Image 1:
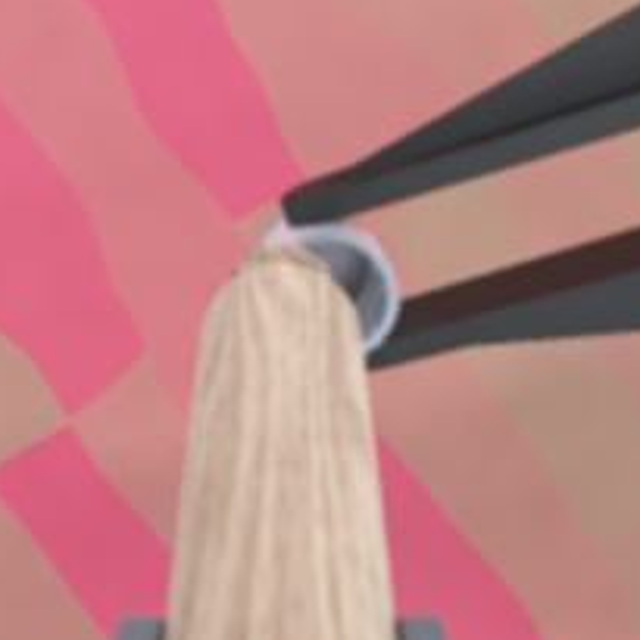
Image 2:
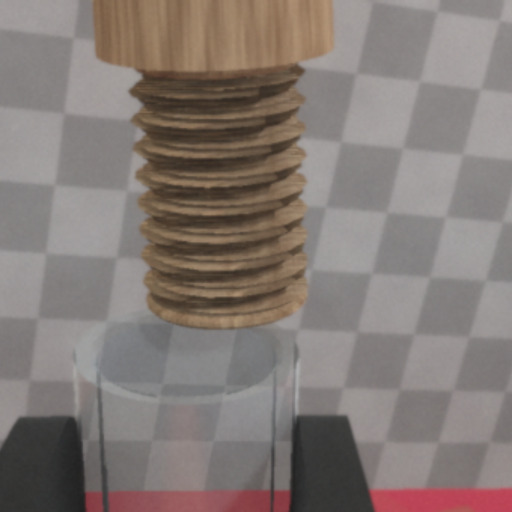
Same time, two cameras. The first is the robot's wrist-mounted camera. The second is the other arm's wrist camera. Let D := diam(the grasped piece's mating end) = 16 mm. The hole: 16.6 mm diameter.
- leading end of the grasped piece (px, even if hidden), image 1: [280, 292]
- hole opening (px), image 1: [331, 297]
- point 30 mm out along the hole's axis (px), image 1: [349, 345]
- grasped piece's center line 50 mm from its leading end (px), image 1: [280, 410]
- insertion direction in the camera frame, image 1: [-0.04, -0.23, 0.97]
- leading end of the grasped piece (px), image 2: [227, 301]
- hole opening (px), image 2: [186, 351]
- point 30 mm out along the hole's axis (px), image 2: [182, 17]
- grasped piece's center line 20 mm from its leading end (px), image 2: [217, 92]
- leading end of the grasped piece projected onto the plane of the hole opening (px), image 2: [227, 319]
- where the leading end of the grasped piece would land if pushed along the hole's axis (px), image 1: [280, 290]
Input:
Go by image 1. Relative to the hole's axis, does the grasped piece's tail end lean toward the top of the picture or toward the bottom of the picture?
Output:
down
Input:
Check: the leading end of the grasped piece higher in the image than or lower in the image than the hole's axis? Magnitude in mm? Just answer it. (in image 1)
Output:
higher, 1.2 mm
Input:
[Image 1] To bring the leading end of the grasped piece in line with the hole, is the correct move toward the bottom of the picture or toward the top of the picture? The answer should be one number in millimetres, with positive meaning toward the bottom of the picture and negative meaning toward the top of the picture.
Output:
1.2
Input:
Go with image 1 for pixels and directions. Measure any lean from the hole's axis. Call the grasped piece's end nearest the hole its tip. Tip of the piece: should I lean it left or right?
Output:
Left.
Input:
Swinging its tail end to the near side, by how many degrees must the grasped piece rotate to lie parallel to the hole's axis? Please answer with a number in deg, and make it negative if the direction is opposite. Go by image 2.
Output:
3
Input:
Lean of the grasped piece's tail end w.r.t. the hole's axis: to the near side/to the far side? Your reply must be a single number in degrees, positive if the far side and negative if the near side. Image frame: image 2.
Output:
3
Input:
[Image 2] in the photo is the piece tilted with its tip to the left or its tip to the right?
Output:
right
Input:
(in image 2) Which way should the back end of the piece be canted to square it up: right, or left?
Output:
It should be canted right.
